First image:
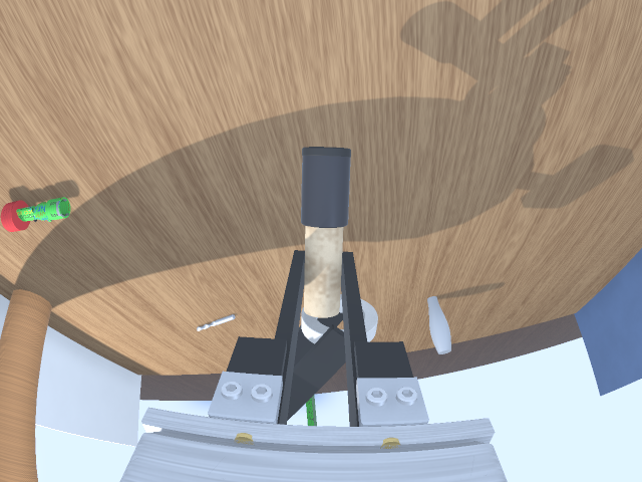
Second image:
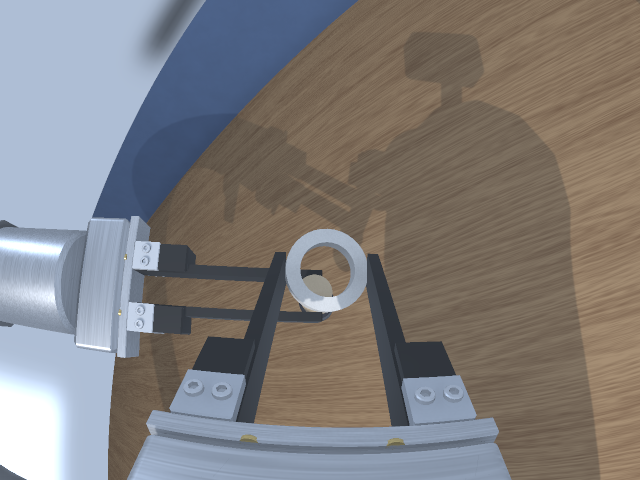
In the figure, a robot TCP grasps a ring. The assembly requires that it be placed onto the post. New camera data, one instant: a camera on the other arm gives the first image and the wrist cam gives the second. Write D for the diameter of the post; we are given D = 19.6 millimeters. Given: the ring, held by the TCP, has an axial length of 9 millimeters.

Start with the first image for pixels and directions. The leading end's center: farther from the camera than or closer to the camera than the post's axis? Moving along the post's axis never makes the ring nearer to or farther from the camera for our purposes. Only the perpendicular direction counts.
Farther
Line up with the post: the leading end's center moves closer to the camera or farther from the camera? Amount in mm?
Closer, 5.9 mm
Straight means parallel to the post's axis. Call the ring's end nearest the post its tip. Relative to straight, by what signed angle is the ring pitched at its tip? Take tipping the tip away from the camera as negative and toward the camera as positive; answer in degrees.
+11°
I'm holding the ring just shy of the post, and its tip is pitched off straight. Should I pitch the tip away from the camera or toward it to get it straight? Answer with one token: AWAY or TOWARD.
AWAY
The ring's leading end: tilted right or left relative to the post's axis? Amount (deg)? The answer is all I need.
Right, 1°
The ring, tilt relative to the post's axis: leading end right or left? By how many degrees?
Right, 1°
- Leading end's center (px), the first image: (339, 313)
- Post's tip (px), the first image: (321, 310)
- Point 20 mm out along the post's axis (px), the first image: (320, 342)
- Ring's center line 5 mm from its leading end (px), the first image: (339, 321)
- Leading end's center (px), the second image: (324, 272)
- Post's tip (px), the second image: (314, 292)
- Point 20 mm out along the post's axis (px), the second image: (313, 286)
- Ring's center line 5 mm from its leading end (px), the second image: (326, 270)
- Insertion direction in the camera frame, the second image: [0.01, 0.27, 0.96]
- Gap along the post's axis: 4.3 mm
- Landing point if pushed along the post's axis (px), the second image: (324, 273)
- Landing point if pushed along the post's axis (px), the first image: (340, 307)
